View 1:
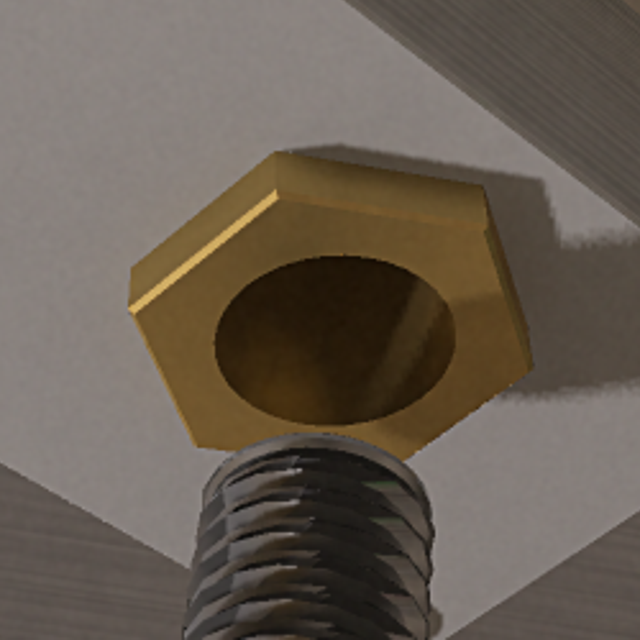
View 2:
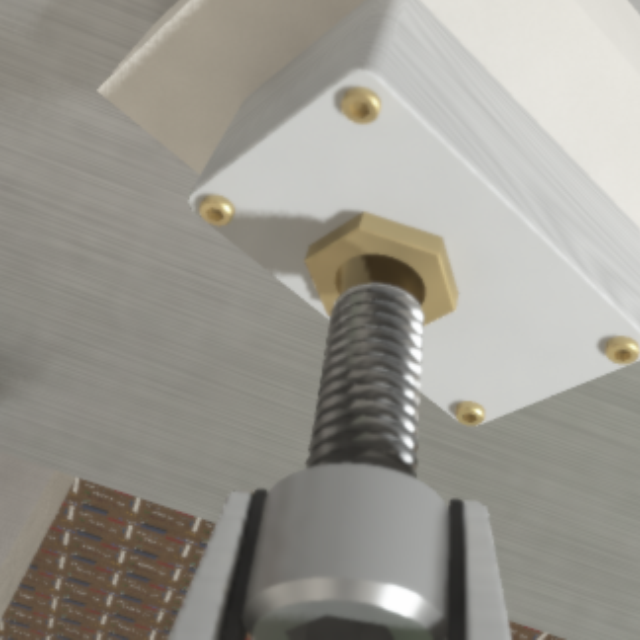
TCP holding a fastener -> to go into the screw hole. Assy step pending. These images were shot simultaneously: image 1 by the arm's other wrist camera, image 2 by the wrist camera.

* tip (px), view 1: (319, 504)
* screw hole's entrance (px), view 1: (335, 343)
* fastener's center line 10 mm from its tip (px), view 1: (306, 631)
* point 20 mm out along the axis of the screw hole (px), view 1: (346, 579)
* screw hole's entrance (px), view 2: (380, 287)
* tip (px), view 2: (377, 313)
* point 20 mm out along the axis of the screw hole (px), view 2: (357, 379)
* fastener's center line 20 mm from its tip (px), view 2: (366, 418)
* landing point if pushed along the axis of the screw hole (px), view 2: (388, 269)
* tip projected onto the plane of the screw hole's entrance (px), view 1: (315, 392)

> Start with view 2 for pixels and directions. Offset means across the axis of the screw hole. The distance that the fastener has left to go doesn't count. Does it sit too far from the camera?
No.

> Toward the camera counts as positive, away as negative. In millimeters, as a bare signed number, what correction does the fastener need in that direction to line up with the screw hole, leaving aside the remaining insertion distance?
-5.1

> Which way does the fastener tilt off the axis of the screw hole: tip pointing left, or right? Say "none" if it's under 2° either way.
left

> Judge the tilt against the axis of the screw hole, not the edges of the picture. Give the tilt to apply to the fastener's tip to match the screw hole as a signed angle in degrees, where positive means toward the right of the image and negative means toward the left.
+6°
